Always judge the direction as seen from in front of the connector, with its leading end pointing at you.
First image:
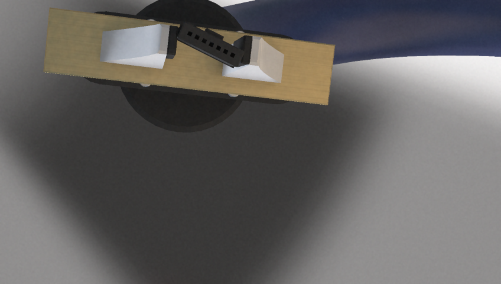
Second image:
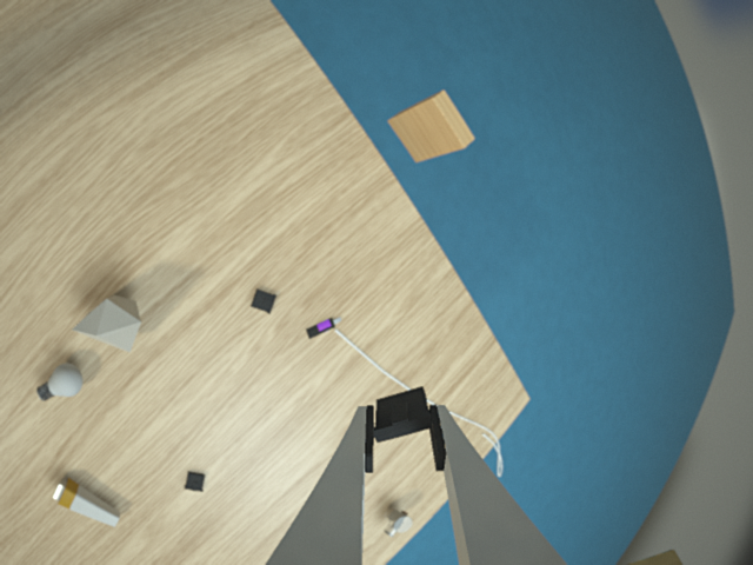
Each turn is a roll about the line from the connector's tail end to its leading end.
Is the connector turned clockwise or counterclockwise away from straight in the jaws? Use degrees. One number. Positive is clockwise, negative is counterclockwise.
19
